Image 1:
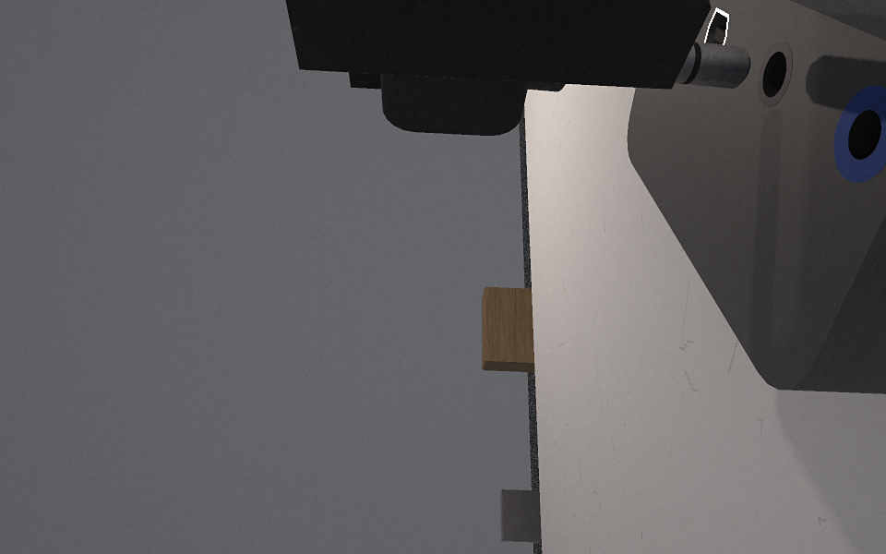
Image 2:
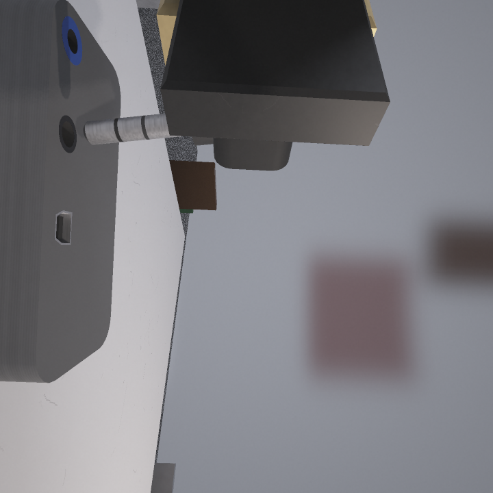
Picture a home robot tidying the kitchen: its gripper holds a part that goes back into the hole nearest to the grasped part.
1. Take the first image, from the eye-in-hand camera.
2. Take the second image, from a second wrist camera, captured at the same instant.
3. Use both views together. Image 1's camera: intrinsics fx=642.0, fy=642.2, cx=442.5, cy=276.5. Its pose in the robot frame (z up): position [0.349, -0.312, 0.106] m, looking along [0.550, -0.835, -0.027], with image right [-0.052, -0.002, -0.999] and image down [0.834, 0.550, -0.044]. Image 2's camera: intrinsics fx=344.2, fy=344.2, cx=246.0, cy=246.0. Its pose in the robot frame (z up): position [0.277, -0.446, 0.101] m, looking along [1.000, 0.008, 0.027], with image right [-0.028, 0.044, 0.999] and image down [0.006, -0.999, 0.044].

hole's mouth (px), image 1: (774, 74)
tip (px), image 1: (741, 68)
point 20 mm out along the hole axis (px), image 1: (651, 68)
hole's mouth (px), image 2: (68, 134)
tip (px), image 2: (87, 133)
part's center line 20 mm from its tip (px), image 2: (157, 126)
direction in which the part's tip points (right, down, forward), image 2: [-1.00, 0.08, 0.04]
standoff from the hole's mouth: 6 mm
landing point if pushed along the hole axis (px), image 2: (66, 132)
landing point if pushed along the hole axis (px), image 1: (777, 70)
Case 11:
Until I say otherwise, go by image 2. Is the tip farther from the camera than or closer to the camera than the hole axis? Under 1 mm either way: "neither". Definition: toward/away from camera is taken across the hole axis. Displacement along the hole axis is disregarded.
neither
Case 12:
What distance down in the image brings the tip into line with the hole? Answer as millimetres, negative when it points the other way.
1
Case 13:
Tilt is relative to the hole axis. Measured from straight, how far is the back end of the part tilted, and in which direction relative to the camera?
1.8°, toward the camera
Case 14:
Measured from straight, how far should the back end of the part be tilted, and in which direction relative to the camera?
1.8°, away from the camera
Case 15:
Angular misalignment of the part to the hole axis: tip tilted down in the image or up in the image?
down
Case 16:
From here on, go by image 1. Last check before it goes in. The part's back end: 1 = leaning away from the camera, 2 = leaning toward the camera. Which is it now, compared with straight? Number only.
2
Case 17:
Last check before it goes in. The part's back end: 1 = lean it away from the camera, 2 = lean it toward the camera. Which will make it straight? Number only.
1
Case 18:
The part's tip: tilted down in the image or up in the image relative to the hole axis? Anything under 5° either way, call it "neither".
neither
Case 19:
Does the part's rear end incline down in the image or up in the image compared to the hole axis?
up
